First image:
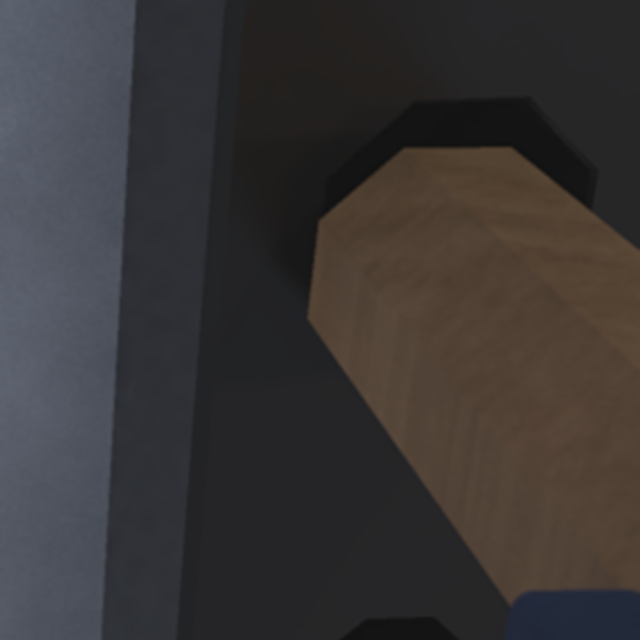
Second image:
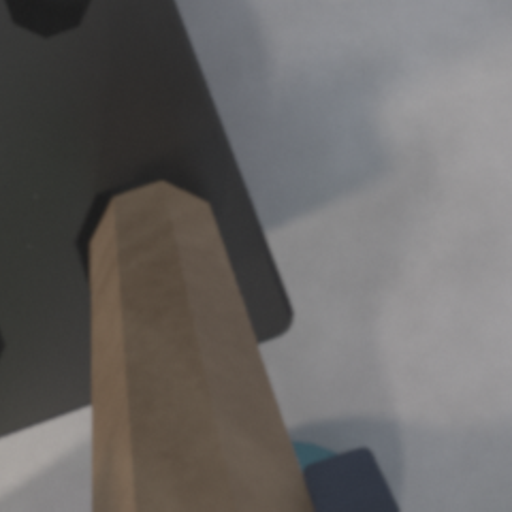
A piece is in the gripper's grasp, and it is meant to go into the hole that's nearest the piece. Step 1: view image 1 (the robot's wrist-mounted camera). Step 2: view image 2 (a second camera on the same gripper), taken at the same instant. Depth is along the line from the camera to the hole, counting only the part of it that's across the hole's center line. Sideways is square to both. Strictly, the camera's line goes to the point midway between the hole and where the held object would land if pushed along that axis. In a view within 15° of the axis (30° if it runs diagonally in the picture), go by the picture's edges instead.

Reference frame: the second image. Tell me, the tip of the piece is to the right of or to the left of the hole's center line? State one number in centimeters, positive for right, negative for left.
0.34
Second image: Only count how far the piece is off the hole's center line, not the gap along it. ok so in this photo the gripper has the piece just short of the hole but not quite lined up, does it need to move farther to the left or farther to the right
farther to the left
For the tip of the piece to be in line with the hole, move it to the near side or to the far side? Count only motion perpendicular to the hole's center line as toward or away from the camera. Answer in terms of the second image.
far side
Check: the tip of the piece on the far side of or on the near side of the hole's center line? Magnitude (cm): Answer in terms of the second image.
near side, 0.28 cm
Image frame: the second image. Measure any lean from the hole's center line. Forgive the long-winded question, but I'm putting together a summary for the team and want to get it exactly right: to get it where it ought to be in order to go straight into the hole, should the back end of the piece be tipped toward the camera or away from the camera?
Toward
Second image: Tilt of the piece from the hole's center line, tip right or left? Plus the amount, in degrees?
0°
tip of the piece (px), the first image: (439, 269)
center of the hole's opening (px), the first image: (454, 227)
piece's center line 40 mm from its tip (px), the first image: (587, 427)
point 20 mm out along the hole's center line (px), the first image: (518, 299)
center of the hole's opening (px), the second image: (143, 246)
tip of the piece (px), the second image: (158, 247)
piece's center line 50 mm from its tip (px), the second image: (184, 397)
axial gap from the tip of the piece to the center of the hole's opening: 0.74 cm
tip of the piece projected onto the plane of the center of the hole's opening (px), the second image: (155, 233)
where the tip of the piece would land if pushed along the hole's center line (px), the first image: (418, 243)
